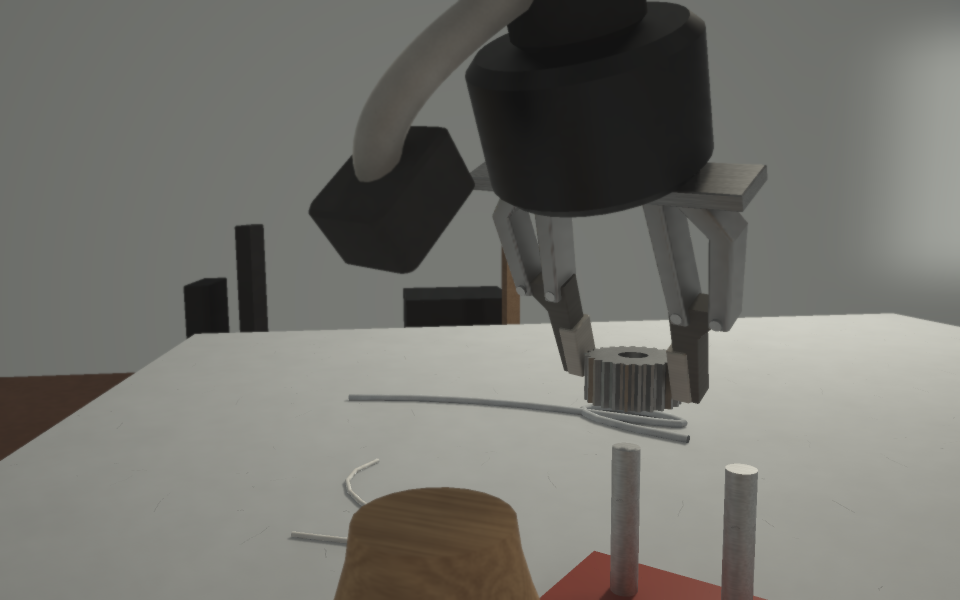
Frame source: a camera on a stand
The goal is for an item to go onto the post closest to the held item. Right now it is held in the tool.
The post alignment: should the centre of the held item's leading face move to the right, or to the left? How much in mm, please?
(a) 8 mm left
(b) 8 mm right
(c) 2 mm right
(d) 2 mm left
d
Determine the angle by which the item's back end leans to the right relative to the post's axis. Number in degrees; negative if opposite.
0.3
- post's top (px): (626, 447)
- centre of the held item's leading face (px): (632, 399)
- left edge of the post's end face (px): (611, 446)
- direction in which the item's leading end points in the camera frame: [0.00, 0.99, 0.13]
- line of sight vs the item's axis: 75.3 degrees
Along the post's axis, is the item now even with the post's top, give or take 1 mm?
no
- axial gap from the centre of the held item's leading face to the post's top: 21 mm
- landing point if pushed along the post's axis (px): (631, 445)
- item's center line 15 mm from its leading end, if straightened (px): (632, 365)
